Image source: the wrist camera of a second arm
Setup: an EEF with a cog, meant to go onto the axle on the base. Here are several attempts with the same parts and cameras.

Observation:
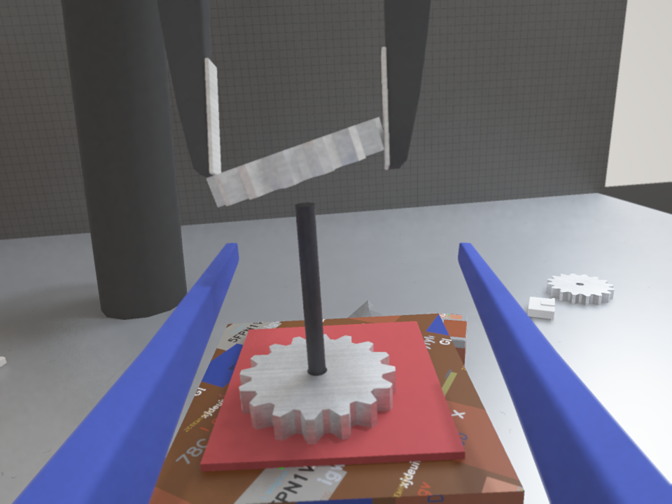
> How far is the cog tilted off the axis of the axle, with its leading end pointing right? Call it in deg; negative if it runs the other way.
16

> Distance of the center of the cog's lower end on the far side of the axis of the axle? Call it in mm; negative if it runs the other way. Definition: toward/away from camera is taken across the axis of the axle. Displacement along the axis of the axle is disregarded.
-0.3

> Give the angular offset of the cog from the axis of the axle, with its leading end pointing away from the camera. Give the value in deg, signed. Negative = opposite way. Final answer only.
-5

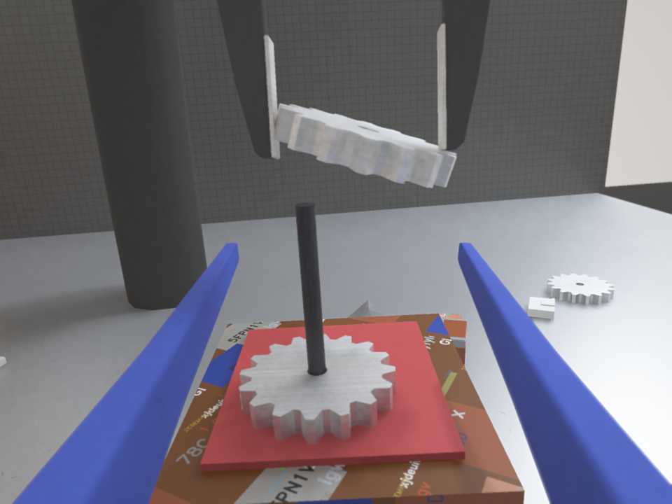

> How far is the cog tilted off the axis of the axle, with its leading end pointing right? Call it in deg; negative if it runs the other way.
-18

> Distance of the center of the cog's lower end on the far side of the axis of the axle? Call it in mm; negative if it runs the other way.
-0.3

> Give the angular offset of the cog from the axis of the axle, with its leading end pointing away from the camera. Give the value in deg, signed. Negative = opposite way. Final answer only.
2

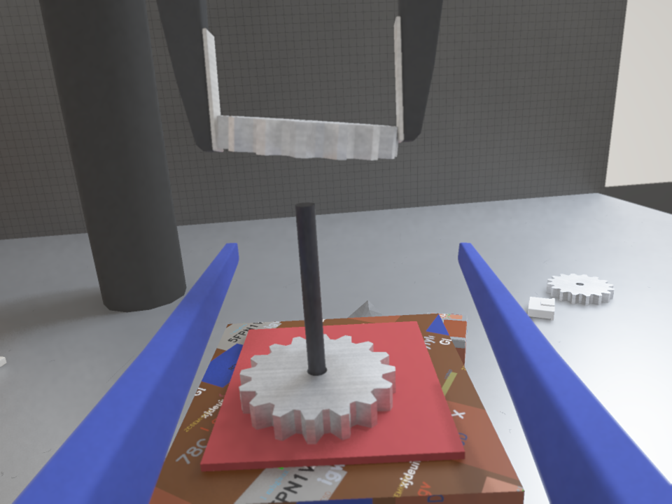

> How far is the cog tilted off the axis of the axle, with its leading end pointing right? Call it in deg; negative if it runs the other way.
-7

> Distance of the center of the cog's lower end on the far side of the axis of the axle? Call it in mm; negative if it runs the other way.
1.9

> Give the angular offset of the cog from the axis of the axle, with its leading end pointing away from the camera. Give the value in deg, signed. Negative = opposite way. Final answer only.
-2

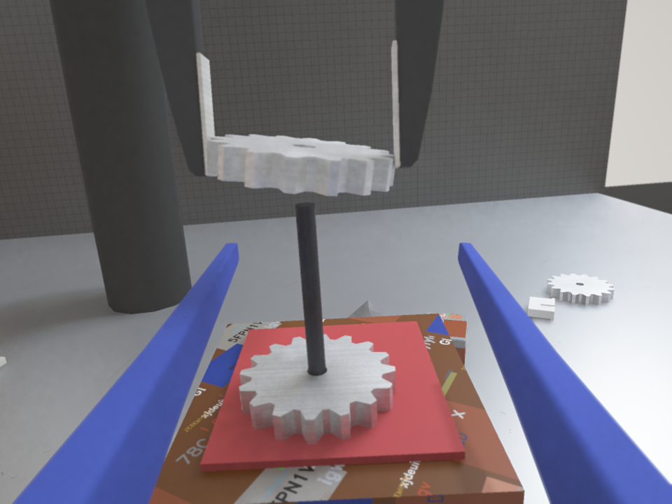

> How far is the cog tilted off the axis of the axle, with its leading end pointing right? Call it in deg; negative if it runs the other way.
-8

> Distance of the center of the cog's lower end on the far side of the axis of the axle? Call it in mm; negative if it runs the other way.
-3.6

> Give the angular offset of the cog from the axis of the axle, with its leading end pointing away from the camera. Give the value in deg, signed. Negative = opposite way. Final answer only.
1

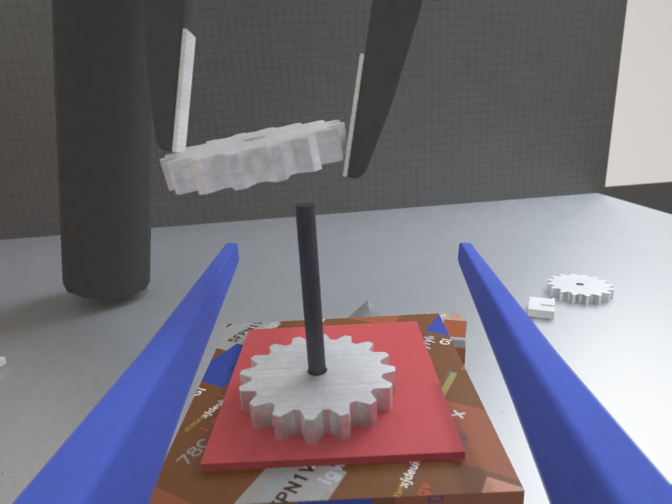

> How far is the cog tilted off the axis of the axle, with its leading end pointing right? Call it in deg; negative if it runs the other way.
7

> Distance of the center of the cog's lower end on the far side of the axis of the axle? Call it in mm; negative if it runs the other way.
-0.1

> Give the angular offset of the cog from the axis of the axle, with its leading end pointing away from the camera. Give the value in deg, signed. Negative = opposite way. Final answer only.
2

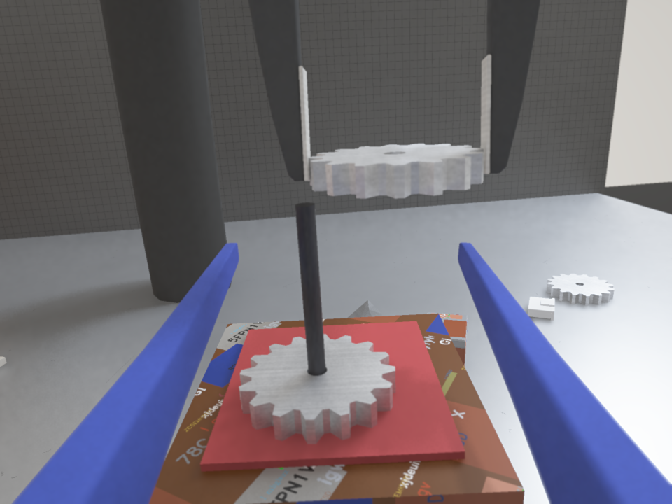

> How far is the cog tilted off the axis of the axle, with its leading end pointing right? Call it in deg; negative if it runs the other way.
0

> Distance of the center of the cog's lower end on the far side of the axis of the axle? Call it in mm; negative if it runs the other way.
6.0

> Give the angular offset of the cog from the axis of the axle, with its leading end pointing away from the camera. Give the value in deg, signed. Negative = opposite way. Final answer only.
0
